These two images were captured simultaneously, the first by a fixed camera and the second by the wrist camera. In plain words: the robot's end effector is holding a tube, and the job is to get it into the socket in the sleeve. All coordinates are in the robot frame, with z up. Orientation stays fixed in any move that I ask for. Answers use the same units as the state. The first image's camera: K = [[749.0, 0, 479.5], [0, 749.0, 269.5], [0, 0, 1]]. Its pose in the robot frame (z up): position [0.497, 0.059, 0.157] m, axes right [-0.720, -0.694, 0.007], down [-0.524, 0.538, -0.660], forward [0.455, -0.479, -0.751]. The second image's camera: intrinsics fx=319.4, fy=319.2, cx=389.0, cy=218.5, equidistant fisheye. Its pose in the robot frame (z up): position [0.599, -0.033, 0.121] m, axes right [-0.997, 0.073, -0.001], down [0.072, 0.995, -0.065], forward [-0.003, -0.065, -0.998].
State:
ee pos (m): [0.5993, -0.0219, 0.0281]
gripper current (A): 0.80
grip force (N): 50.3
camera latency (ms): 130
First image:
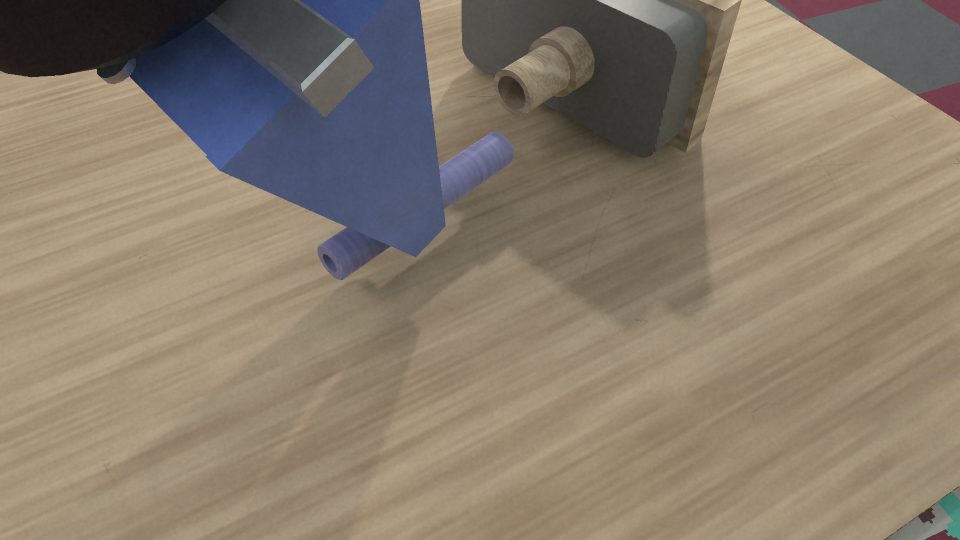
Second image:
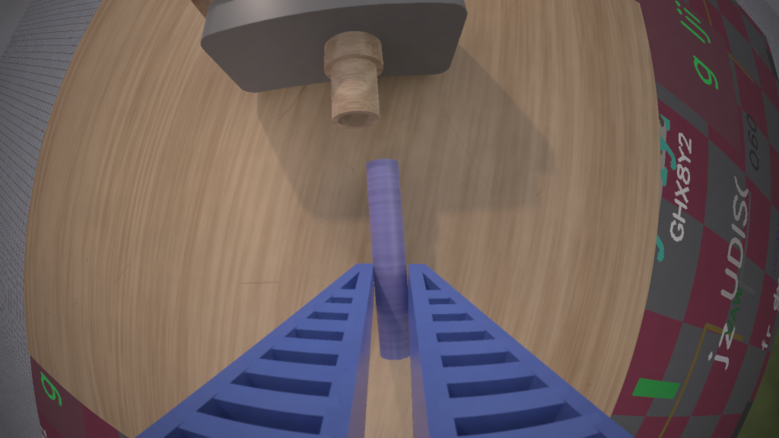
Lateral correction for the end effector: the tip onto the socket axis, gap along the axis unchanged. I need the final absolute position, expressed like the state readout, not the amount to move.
[0.6056, -0.0219, 0.0368]

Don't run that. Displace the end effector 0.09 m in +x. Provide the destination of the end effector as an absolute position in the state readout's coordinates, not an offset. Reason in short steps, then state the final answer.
Now at [0.5993, -0.0219, 0.0281]
Move by [0.0900, 0.0000, 0.0000]
x: 0.5993 + 0.0900 = 0.6893
y: -0.0219 + 0.0000 = -0.0219
z: 0.0281 + 0.0000 = 0.0281
So: [0.6893, -0.0219, 0.0281]
